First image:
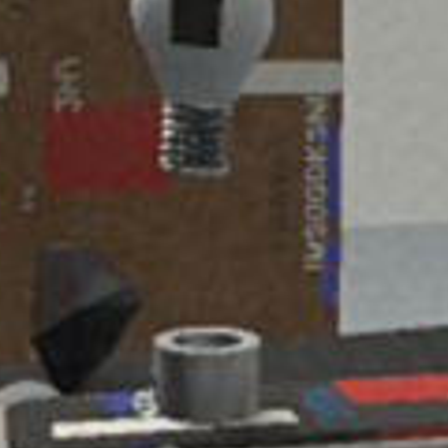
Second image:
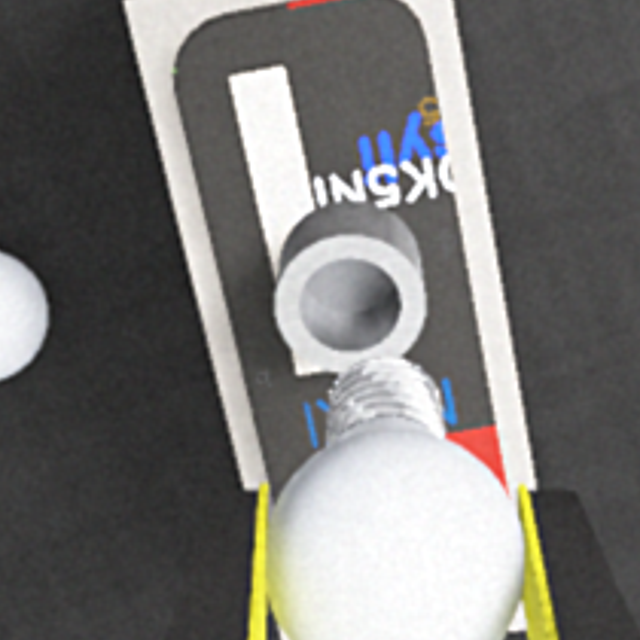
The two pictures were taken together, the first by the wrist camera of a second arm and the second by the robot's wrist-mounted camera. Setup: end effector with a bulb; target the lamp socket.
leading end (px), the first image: (194, 170)
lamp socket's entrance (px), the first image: (207, 340)
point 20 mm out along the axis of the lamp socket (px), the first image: (205, 227)
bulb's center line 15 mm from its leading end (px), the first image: (199, 80)
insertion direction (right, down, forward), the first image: [-0.03, 0.94, 0.33]
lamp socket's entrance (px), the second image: (350, 305)
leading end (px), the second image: (384, 403)
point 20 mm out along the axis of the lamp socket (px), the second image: (351, 378)
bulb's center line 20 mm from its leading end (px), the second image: (391, 518)
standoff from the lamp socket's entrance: 29.3 mm
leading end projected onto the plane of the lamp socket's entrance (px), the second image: (377, 292)
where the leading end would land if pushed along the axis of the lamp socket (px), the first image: (197, 335)
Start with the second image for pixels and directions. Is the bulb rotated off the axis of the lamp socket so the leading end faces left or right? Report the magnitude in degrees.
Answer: 0°
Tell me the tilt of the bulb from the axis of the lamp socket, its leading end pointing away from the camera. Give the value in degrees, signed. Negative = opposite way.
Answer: -5
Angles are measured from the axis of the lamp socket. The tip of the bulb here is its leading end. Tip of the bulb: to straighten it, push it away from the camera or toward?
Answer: Away
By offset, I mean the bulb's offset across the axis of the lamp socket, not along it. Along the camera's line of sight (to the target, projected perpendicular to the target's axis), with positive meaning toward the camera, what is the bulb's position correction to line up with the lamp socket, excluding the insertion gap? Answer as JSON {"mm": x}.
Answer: {"mm": -1.7}
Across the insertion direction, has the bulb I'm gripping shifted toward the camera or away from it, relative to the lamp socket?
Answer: It has shifted toward the camera.
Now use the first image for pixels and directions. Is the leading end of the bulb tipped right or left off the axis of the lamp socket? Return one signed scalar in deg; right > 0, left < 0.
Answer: -5
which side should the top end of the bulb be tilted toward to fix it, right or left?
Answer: left
